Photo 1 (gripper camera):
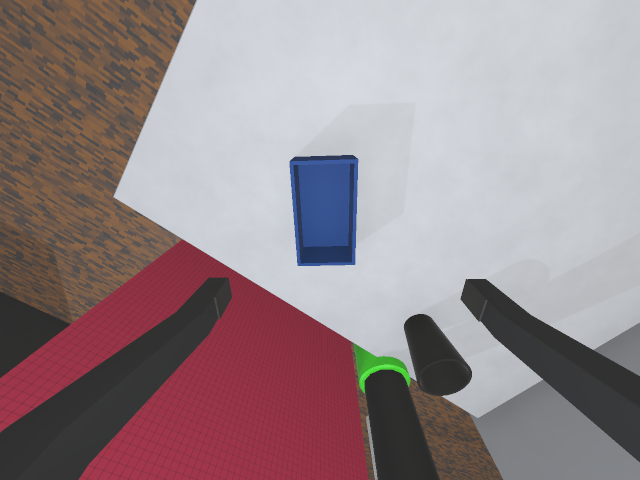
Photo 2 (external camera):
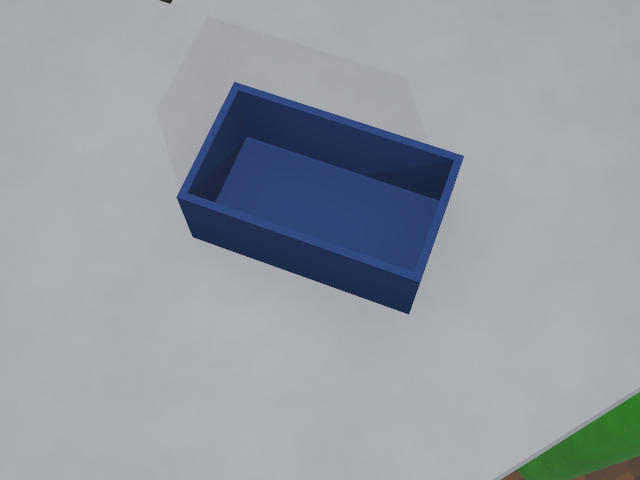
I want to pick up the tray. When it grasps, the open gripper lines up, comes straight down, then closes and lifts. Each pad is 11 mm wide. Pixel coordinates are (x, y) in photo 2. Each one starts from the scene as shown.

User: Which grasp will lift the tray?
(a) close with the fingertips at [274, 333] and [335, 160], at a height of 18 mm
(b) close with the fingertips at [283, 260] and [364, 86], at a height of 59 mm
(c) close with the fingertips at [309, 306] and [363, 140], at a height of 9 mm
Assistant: (c)

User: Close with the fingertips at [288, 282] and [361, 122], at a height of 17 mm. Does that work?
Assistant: Yes.

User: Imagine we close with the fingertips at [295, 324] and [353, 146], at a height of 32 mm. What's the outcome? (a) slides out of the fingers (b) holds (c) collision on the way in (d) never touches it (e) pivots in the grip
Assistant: c

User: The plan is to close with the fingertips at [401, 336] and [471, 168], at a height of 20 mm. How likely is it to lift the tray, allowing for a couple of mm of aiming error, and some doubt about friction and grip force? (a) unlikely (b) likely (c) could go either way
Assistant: c

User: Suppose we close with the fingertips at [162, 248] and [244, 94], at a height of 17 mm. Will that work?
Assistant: No
